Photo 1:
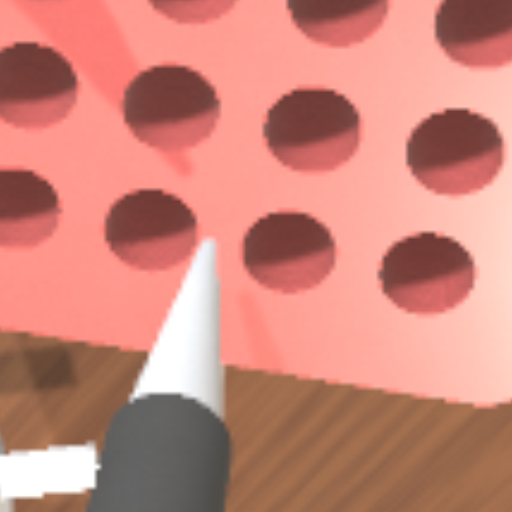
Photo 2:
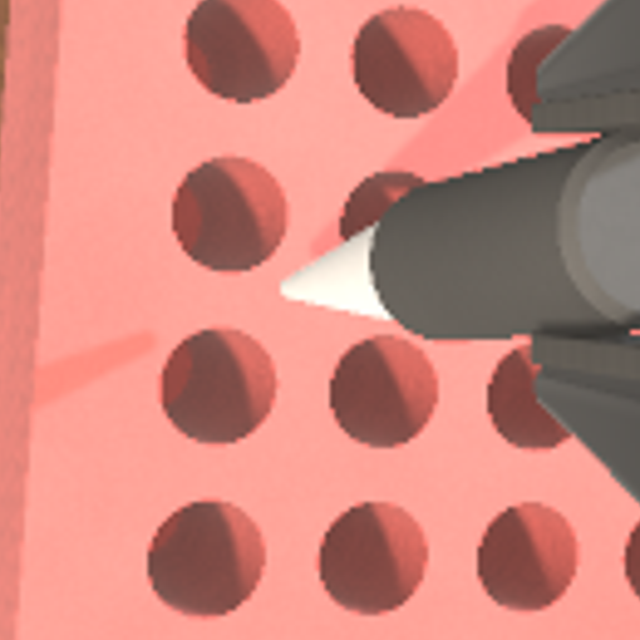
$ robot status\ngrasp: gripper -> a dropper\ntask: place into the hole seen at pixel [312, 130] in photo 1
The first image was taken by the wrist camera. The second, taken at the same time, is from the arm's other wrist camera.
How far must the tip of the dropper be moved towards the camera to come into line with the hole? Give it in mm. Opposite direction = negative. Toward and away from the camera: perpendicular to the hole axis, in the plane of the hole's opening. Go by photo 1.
12.5

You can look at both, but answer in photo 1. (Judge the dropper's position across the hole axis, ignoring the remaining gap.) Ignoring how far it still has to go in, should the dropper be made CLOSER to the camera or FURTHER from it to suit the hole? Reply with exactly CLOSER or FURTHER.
CLOSER

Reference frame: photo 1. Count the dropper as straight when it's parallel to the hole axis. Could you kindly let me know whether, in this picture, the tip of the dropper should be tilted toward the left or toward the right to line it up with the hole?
The tip should be tilted toward the left.

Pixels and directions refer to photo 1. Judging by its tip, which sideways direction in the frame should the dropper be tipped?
Left

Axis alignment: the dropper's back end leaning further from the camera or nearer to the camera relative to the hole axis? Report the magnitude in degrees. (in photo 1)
nearer, 2°

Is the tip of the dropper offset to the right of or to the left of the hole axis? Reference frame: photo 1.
left

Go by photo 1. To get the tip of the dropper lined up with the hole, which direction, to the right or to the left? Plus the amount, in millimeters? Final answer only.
right, 13.4 mm
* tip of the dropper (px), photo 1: (209, 246)
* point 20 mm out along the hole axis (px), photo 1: (315, 203)
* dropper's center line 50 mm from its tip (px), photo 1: (164, 468)
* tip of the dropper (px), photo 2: (290, 287)
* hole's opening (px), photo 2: (384, 391)
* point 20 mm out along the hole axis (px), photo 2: (442, 404)
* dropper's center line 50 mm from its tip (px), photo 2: (463, 258)
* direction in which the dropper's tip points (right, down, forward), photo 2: [-0.46, 0.08, 0.89]
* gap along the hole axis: 9.9 mm
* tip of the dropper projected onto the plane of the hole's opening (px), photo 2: (267, 285)
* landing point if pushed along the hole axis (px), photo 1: (211, 210)
